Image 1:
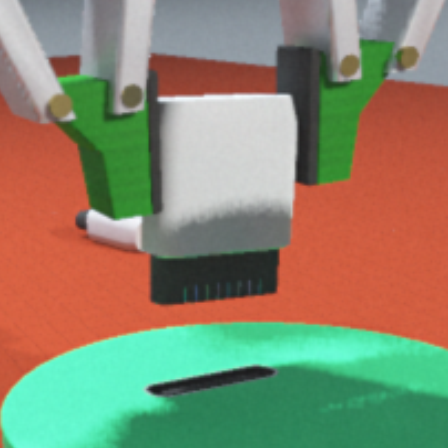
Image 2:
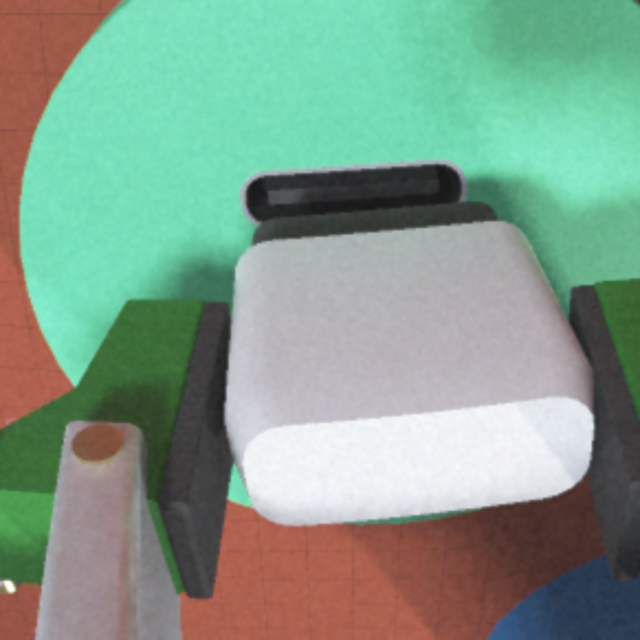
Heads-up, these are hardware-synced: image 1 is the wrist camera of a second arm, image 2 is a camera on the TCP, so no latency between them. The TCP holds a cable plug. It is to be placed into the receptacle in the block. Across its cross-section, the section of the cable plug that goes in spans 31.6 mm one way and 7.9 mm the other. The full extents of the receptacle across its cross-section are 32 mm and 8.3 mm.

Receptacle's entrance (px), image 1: (211, 380)
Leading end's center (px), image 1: (214, 296)
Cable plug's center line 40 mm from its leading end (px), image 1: (220, 115)
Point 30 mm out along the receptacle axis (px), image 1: (212, 253)
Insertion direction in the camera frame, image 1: [0.05, 0.92, 0.39]
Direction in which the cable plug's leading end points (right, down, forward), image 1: [0.02, 0.94, 0.34]
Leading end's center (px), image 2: (376, 236)
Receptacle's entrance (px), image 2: (353, 194)
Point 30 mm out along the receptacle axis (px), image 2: (359, 312)
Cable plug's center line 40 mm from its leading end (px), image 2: (416, 439)
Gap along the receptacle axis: 0.0188 m
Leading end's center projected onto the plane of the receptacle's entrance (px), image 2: (370, 170)
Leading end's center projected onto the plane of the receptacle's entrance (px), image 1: (213, 373)
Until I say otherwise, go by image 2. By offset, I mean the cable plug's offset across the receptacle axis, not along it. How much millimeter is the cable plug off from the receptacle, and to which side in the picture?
2.7 mm to the right
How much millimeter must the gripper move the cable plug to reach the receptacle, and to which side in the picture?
2.7 mm to the left
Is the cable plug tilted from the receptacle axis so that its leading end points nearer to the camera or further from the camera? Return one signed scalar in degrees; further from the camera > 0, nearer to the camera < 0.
2.2
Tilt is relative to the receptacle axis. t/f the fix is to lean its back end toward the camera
false
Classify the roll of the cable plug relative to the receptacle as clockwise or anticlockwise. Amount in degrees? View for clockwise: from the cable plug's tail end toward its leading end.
Clockwise, 0.5°
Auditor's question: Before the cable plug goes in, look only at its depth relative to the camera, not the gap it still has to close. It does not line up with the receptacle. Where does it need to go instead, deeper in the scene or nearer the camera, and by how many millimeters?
Deeper in the scene, 3.8 mm
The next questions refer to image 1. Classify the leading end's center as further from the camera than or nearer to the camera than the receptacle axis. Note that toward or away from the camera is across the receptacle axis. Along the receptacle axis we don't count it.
Further
